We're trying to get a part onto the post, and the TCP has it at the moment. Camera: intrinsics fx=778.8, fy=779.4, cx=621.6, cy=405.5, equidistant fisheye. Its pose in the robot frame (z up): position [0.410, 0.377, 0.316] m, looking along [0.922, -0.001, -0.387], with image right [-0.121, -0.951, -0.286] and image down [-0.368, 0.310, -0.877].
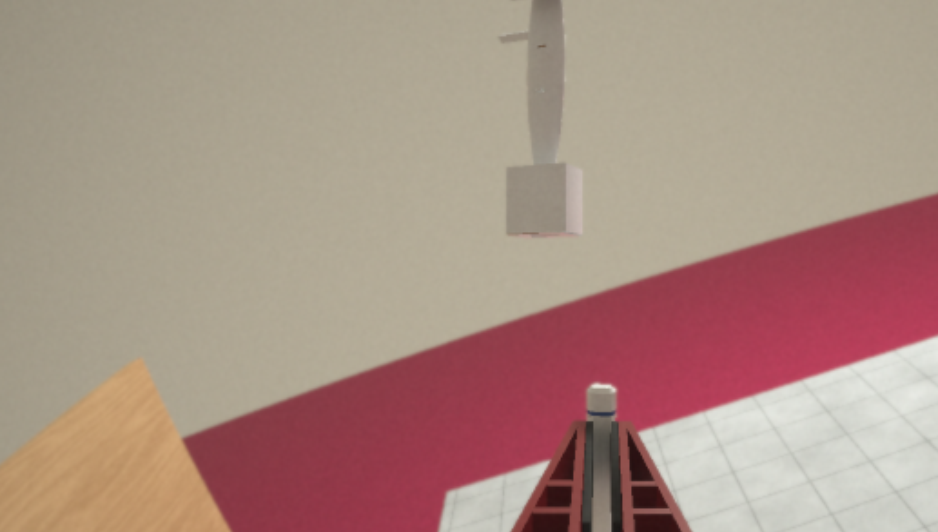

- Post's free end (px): (601, 386)

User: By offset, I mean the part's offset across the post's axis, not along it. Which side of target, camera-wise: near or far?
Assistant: Far.

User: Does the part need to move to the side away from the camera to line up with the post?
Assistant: No

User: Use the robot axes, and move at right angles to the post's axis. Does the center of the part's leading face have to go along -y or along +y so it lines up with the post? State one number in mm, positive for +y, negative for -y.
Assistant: -10.9
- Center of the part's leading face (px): (544, 235)

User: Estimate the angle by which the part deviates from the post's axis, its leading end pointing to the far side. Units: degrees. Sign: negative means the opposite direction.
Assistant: -15.8

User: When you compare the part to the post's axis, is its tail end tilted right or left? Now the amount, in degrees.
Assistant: 0.2° left

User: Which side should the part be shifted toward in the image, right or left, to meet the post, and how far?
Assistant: Right, 11.6 mm

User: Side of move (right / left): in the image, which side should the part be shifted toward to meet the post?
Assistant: Right

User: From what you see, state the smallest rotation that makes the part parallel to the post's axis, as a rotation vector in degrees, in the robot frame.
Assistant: [-1, -15, -5]
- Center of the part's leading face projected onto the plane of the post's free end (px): (546, 382)
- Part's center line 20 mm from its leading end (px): (544, 137)
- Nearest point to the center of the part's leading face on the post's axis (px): (603, 237)
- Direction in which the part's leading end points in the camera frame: [0.00, 0.99, 0.14]

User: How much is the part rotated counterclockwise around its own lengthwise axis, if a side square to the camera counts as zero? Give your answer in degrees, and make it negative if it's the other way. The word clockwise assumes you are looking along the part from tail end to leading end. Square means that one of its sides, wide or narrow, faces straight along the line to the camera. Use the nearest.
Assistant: -22.6
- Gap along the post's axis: 31.7 mm

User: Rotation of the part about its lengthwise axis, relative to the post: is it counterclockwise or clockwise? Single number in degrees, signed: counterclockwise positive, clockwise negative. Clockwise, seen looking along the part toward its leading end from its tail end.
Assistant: -14.2
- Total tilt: 15.8°
